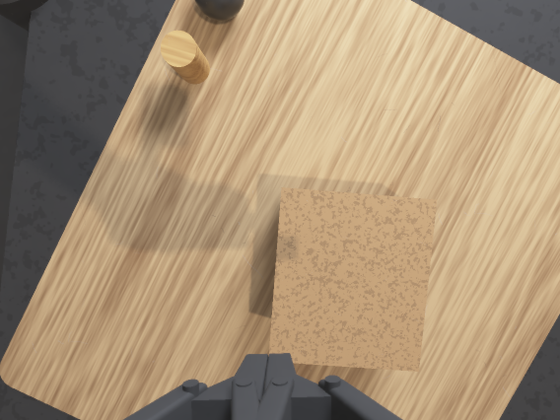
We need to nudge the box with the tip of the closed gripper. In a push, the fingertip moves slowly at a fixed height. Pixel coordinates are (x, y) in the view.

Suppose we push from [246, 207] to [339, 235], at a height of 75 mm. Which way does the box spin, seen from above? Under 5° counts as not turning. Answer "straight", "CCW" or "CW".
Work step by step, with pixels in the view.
In the view, it goes mostly right.
The center of mass is at [343, 268]. Projected to the push's height, it's at [348, 276].
The push's line passes above the center of mass.
Pushing right, above the center of mass, turns it clockwise.
Answer: CW
